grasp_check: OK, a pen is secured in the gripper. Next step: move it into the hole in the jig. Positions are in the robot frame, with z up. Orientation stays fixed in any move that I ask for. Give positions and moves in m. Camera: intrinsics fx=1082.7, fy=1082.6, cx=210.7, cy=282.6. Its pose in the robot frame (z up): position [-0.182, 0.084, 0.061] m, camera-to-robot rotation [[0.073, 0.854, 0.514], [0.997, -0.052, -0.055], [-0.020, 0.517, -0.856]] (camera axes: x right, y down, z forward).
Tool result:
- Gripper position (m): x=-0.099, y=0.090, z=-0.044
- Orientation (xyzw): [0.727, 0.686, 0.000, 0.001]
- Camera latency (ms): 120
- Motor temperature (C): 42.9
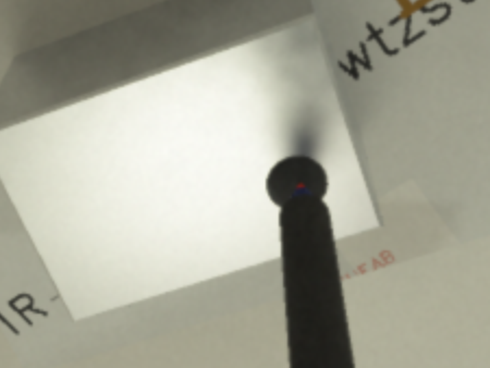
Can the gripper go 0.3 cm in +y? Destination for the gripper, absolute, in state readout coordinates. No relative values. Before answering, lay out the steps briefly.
Now at x=-0.099, y=0.090, z=-0.044
Move by x=0.000, y=0.003, z=0.000
x: -0.099 + 0.000 = -0.099
y: 0.090 + 0.003 = 0.093
z: -0.044 + 0.000 = -0.044
Answer: x=-0.099, y=0.093, z=-0.044
